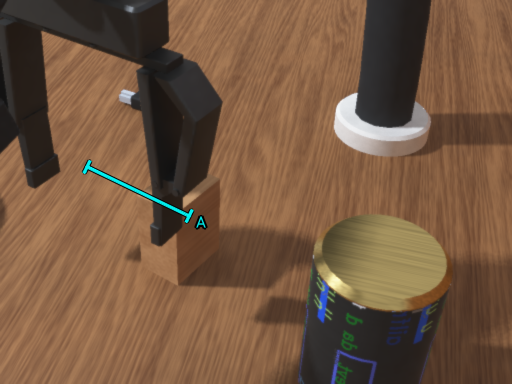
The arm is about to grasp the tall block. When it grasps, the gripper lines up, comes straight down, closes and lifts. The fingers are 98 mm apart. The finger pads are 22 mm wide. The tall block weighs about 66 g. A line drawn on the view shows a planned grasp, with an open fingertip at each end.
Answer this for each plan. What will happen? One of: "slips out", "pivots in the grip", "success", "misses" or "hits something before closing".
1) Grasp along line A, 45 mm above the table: hits something before closing
